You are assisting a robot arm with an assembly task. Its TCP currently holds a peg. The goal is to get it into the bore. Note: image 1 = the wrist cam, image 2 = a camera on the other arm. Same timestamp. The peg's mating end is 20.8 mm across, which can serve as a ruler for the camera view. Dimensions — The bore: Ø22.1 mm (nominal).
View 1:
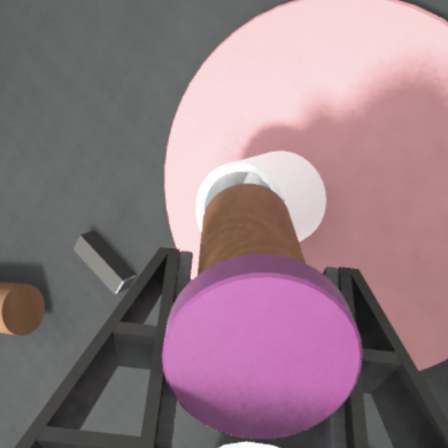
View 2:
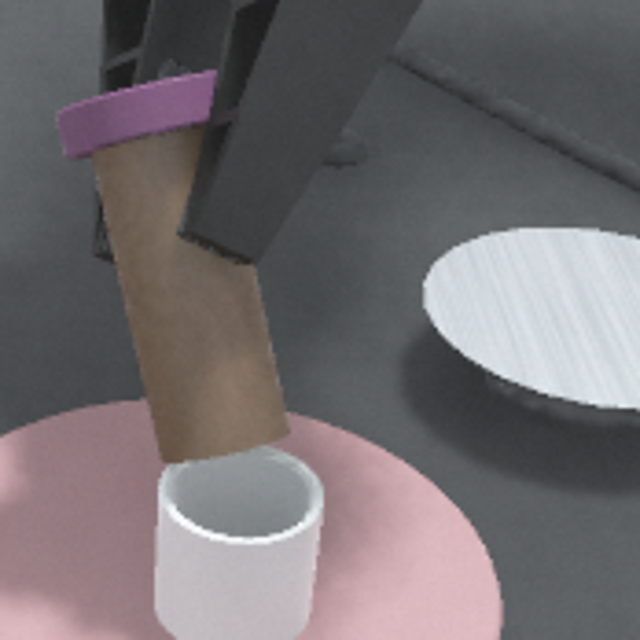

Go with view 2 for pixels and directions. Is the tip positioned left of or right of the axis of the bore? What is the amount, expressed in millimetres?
left, 3 mm
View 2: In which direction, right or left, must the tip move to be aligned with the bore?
right
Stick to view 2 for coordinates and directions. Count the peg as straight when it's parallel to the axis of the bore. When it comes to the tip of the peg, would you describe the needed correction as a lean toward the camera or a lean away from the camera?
Away
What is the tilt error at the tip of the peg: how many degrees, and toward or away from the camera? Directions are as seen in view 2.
27° toward the camera
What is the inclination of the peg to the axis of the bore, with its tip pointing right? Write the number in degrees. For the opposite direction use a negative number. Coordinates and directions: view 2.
17
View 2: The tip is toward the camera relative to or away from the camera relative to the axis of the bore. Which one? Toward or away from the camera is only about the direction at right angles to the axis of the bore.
away
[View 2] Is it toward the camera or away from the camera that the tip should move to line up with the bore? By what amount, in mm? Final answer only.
toward, 4 mm
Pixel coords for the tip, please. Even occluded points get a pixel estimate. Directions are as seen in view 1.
(246, 226)
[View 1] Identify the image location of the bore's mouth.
(239, 216)
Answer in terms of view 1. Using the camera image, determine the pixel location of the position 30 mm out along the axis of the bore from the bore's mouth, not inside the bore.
(167, 247)
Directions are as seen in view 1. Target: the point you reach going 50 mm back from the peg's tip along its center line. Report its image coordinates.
(259, 342)
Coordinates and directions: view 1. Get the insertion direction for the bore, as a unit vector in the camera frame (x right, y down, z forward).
[0.56, -0.28, 0.78]
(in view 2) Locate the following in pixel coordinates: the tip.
(225, 445)
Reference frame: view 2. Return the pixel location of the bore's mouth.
(241, 490)
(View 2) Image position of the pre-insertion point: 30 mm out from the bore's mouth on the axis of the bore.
(255, 328)
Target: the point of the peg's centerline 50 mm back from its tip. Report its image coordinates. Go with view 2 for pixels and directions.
(154, 129)
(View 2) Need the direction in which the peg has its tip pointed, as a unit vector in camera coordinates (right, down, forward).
[0.22, 0.96, 0.15]
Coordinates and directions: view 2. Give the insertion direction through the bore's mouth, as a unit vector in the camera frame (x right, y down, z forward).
[-0.04, 0.80, 0.60]
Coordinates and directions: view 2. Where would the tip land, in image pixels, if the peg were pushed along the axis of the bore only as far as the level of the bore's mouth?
(223, 474)
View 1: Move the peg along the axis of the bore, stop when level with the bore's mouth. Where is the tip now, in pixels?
(257, 220)
